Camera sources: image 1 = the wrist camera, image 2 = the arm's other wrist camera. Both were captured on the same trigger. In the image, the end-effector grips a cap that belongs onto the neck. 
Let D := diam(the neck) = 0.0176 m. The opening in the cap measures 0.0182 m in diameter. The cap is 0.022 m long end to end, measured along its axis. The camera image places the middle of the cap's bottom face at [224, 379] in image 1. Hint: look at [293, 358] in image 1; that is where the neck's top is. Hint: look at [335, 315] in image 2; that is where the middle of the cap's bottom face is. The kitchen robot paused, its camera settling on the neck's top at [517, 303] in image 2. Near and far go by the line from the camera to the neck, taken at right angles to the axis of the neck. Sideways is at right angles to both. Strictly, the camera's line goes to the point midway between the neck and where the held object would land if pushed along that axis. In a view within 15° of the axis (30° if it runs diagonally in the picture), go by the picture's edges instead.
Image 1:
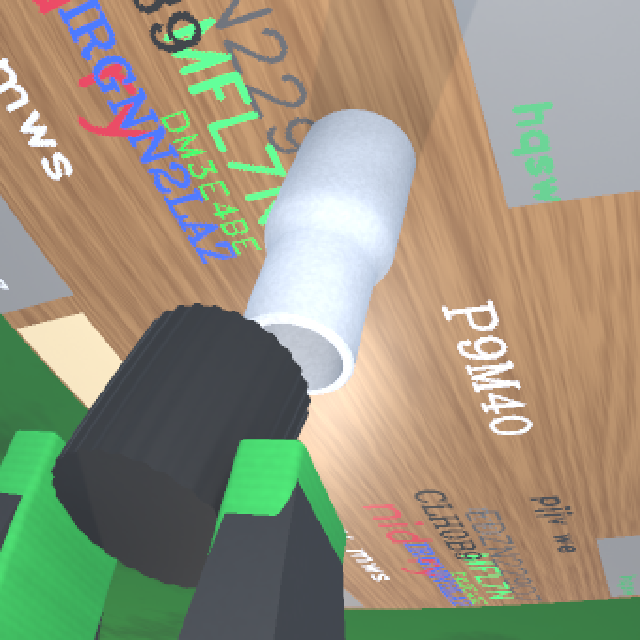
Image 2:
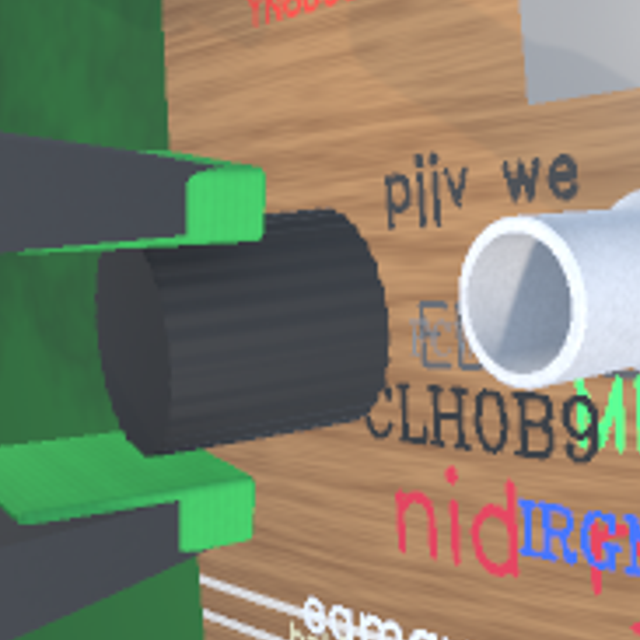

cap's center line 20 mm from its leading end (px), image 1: [151, 512]
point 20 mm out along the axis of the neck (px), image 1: [260, 482]
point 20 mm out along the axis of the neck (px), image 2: [364, 324]
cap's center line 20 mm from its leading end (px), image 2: [147, 341]
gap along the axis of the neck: 13.6 mm
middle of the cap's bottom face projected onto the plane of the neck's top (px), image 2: [433, 303]
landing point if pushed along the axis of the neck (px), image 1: [253, 297]
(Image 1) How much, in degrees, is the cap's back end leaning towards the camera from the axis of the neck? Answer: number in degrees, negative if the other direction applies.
7
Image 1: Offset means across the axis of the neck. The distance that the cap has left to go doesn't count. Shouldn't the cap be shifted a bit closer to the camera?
No
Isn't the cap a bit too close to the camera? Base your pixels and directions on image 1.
Yes
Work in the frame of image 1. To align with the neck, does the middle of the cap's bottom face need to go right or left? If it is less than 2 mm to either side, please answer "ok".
right
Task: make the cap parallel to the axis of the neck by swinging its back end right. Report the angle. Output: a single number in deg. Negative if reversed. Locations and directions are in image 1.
9
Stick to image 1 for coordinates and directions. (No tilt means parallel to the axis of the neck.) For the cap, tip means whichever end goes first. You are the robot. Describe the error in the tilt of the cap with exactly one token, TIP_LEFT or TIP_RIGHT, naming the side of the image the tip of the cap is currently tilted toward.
TIP_RIGHT
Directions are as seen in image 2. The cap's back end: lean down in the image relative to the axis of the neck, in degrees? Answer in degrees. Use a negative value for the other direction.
1
